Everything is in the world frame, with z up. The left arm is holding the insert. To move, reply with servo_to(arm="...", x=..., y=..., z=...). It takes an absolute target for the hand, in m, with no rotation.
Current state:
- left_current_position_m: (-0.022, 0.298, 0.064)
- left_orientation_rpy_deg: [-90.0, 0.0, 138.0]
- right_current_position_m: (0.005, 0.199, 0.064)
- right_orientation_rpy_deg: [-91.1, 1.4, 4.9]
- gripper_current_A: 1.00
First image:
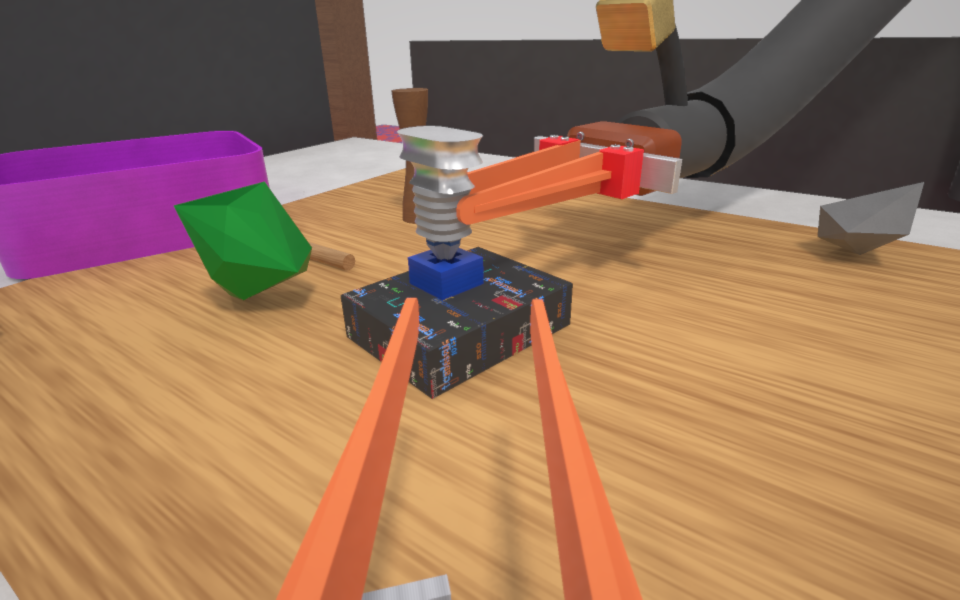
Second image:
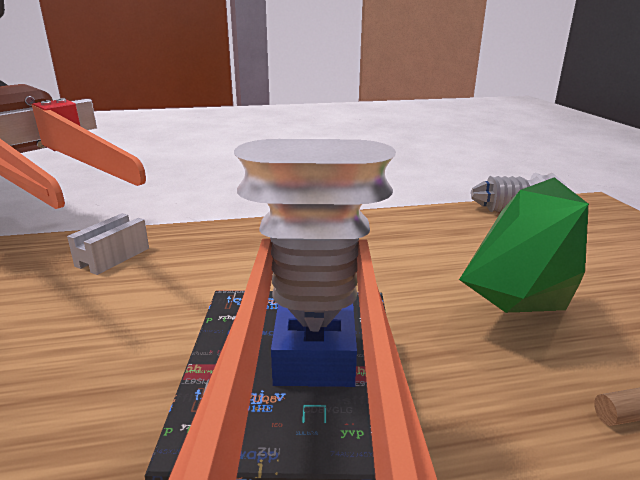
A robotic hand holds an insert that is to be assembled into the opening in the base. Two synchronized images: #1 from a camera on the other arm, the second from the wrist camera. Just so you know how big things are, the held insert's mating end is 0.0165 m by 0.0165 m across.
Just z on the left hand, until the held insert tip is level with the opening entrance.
servo_to(arm="left", x=-0.022, y=0.298, z=0.064)
